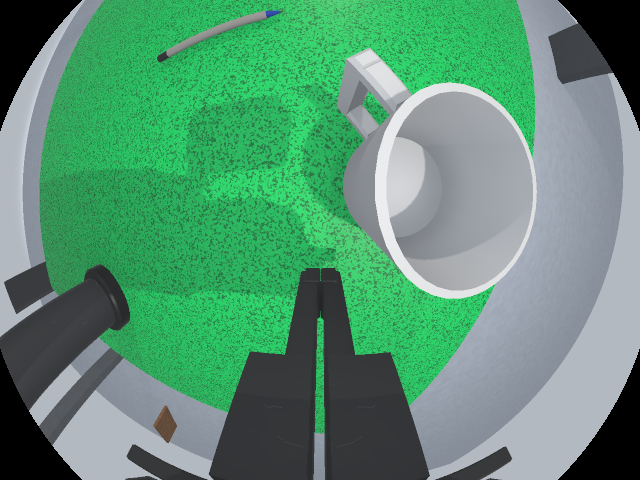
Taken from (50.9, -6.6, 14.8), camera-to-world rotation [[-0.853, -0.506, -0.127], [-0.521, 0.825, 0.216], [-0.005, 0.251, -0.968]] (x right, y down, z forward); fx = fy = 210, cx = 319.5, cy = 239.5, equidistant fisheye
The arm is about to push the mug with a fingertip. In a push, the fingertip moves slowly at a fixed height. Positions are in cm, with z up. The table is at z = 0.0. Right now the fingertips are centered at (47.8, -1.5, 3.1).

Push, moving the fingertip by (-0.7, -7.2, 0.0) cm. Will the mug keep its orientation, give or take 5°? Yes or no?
Yes
